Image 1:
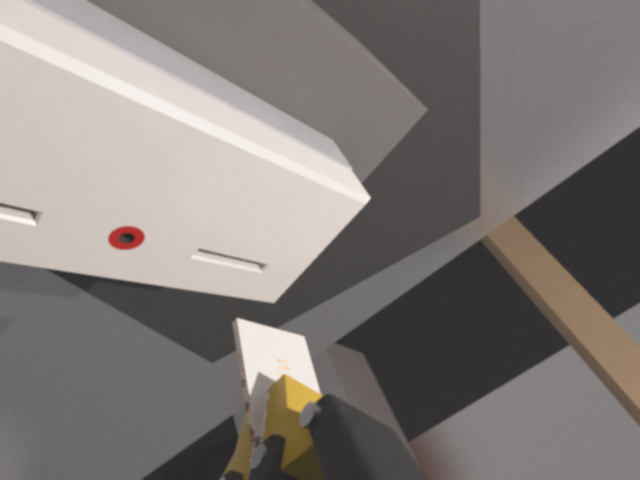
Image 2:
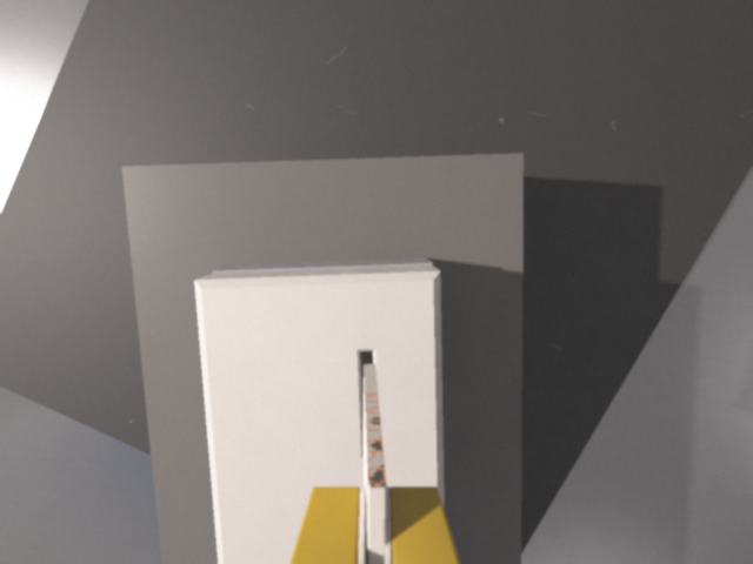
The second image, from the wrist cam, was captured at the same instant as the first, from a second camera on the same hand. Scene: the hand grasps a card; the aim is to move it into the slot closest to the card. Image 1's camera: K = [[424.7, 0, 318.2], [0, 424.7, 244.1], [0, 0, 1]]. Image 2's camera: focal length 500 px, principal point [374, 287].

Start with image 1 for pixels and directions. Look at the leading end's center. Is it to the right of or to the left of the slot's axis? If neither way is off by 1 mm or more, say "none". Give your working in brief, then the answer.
Leading end at [270, 329], slot at [232, 261]
Gap along the axis ≈ 24.7 mm
Pushed straight in, it lands at [246, 265]
Its miss has a component of 12.0 px to the right
Scale that way ≈ 3.25 px/mm
Offset = 12.0 / 3.25 = 3.7 mm
So: right
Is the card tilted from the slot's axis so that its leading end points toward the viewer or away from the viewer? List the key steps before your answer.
Leading end at [270, 329]
10 mm back along its center line: [277, 360]
If it were straight, that would be at [281, 360]
The difference has a component of 1.5 px toward the viewer
At about 1.61 px/mm, that's 1.5 / 1.61 = 0.9 mm
Its tail end leans asin(0.9 / 10) = 5° that way, so its leading end points away from the viewer
So: away
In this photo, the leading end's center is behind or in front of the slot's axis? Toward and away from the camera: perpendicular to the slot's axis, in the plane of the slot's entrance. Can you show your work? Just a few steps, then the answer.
Image 1: leading end at [270, 329], slot at [232, 261]
Image 2: leading end at [369, 425], slot at [368, 404]
Let g be the gap along the axis, d the offset away from image 1's camera, and s the offset to the right in image 1
s ≈ 3.7 mm
In image 1 it looks 21.7 mm out along the axis: 0.78 g + 0.63 d - 0.01 s = 21.7
In image 2 it looks 3.7 mm out along the axis: 0.36 g - 0.68 d - 0.64 s = 3.7
Solving: g = 24.6 mm, d = 4.1 mm
So: behind
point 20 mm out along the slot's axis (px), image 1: [250, 313]
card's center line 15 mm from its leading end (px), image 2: [372, 479]
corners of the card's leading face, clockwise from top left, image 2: [363, 364], [375, 363], [375, 482], [363, 482]
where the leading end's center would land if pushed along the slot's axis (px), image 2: [368, 381]
